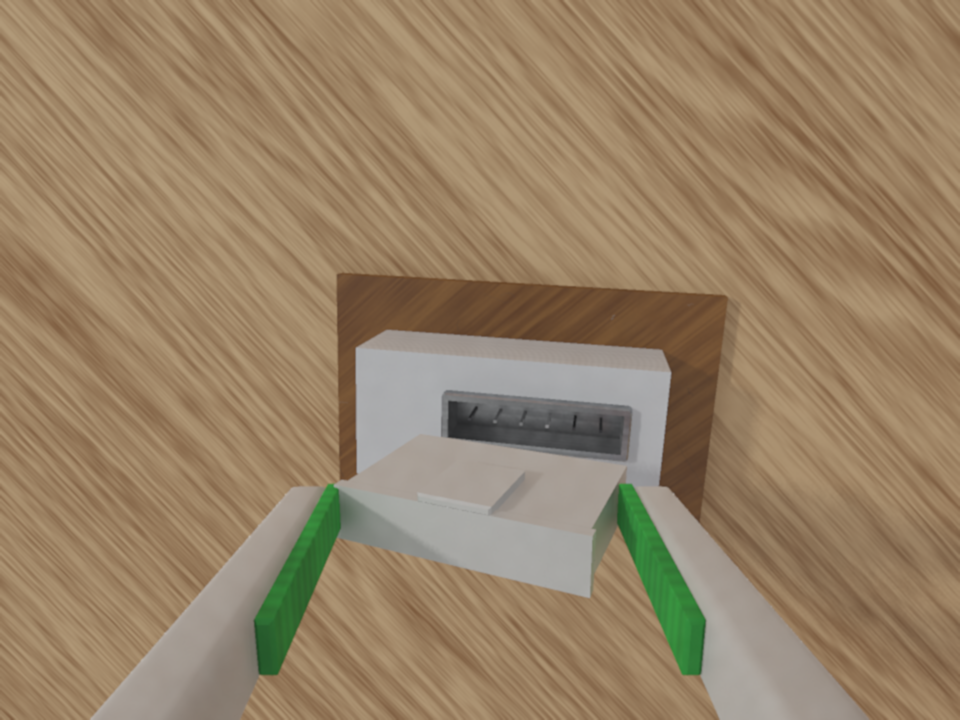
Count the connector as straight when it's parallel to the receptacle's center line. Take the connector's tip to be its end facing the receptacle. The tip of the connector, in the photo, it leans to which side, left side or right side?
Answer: right

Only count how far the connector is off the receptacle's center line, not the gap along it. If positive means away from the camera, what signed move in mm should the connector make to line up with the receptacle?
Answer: +2.4 mm

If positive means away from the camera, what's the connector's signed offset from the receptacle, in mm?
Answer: -2.4 mm

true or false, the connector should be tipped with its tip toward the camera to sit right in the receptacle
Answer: false

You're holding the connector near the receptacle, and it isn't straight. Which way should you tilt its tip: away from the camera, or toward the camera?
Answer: away

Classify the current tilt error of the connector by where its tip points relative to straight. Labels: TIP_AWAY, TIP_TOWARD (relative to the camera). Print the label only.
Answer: TIP_TOWARD

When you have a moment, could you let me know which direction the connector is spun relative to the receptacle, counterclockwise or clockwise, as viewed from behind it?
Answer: Counterclockwise
